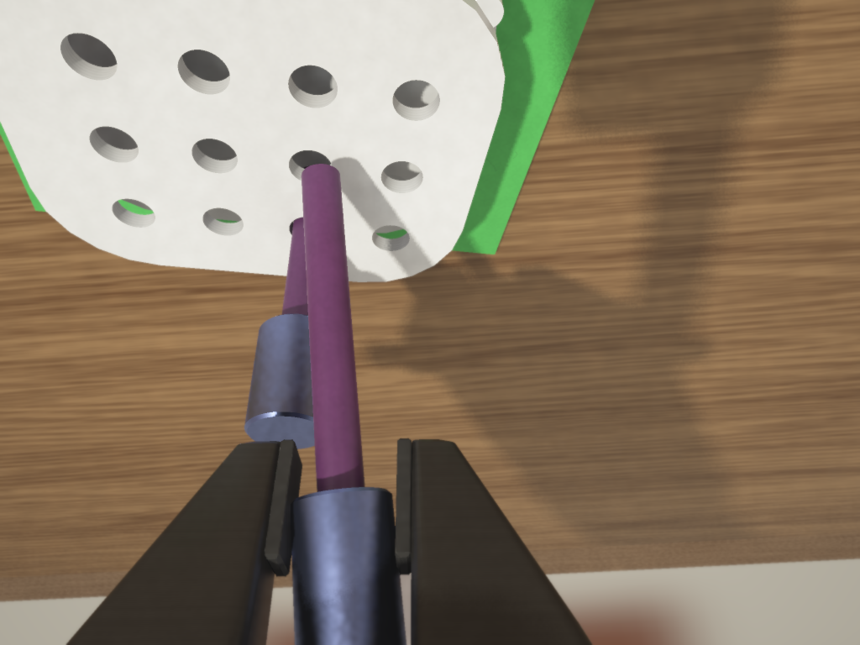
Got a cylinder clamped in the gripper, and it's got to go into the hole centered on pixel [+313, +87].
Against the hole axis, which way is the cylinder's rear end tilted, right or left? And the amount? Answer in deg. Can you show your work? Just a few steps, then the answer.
Leading end at (320, 176)
50 mm back along its center line: (341, 492)
If it were straight, that would be at (291, 473)
The difference has a component of 55.5 px right
At about 8.25 px/mm, that's 55.5 / 8.25 = 6.7 mm
Its rear end leans asin(6.7 / 50) = 8° that way, so its leading end points left
Answer: Right, 8°
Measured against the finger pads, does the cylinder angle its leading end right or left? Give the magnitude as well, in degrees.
Left, 6°
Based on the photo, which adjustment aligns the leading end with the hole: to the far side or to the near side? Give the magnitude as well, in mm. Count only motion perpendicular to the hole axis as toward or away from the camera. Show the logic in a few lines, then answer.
Leading end at (320, 176), hole at (313, 87)
Gap along the axis ≈ 8.4 mm
Pushed straight in, it lands at (324, 141)
Its miss has a component of 51.9 px to the far side
Scale that way ≈ 5.13 px/mm
Offset = 51.9 / 5.13 = 10.1 mm
Answer: Near side, 10.1 mm
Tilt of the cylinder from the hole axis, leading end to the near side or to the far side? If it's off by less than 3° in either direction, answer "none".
Near side
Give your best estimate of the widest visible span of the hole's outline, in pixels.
50 px
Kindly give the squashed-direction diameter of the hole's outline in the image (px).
41 px
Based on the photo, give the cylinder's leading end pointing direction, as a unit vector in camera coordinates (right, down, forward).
[-0.12, -0.91, 0.39]
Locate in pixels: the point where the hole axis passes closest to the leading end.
(308, 121)
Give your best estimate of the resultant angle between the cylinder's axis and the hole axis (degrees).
13°
